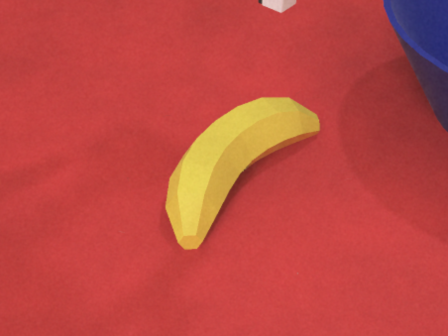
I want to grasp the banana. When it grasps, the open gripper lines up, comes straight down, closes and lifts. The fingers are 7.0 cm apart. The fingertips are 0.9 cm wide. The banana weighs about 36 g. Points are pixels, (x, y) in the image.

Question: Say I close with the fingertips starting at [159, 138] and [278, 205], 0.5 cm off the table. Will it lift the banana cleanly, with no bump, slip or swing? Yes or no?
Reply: Yes
